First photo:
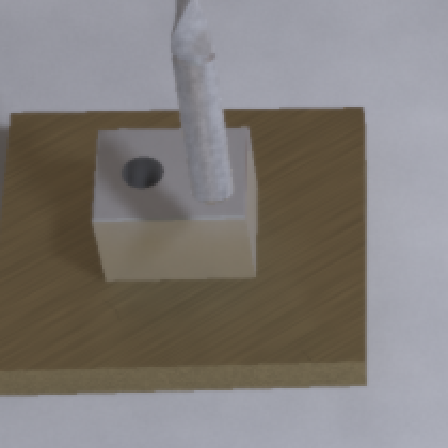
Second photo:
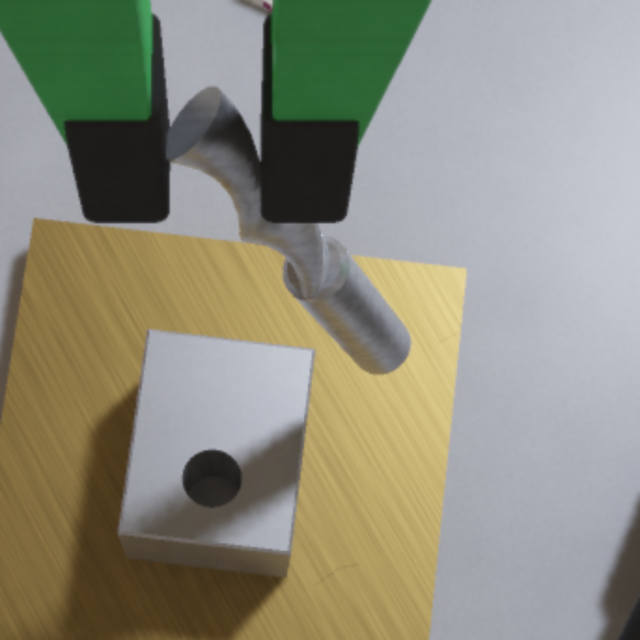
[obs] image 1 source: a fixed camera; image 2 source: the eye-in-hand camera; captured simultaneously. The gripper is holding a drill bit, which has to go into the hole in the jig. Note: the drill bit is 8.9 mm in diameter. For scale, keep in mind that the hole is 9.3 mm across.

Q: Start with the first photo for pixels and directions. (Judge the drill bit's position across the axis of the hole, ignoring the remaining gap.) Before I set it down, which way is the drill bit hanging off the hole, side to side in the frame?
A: Right
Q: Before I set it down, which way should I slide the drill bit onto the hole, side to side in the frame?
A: Left
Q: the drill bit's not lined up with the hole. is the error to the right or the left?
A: to the right
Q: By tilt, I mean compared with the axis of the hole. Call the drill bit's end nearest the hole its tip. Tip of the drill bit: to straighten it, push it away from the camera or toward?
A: Away
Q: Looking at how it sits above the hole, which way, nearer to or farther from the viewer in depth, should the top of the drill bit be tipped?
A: Toward the viewer
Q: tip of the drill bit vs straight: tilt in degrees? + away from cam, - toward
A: -20°
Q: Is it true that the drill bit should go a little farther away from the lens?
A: Yes
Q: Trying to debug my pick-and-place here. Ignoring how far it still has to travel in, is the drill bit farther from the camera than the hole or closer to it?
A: Closer
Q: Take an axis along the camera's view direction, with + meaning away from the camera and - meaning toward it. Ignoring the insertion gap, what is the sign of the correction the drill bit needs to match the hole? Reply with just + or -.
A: +
